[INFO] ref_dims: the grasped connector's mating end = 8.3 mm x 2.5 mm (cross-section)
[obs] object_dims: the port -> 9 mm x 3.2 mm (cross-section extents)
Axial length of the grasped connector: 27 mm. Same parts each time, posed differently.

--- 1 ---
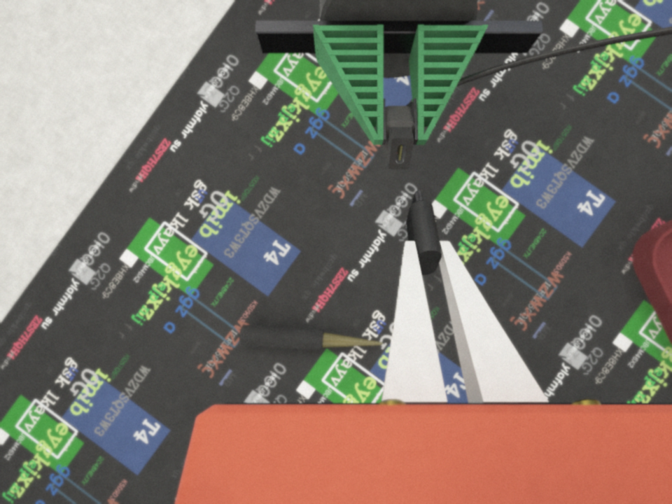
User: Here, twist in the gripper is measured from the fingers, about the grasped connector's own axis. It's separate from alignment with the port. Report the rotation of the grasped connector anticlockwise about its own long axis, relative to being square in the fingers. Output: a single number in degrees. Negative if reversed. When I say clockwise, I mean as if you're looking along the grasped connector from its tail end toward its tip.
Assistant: -1
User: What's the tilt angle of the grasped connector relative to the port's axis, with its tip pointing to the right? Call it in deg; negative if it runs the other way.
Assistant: 2
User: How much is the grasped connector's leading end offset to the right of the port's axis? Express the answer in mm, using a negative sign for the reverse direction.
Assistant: 2.5
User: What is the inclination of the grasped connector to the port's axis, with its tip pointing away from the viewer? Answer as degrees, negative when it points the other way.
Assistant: -5
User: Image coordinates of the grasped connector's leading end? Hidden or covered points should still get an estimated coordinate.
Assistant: x=416, y=198

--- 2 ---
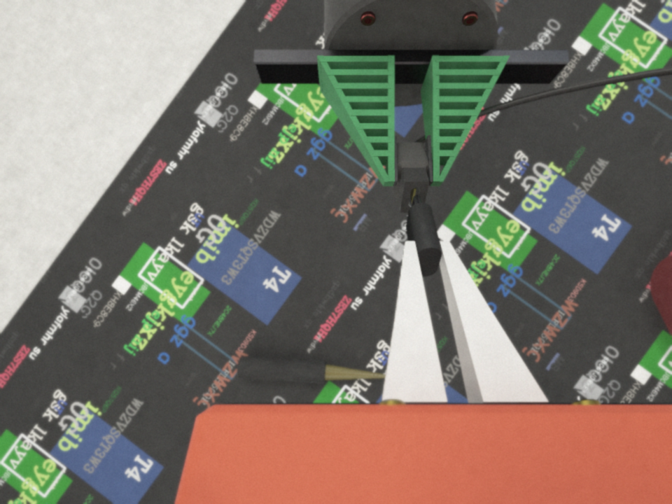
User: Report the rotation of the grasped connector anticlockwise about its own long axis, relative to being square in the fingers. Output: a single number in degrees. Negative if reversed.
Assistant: 0
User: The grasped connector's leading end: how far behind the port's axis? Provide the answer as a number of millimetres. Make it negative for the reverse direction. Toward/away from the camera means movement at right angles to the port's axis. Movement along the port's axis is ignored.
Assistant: 0.0
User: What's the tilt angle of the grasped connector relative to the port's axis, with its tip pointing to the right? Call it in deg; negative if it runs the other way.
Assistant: 0
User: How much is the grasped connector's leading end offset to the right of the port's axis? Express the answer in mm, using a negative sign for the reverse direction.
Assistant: 0.0
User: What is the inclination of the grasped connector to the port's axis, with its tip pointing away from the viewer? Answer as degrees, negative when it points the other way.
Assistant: 0
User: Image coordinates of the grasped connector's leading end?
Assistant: x=415, y=203
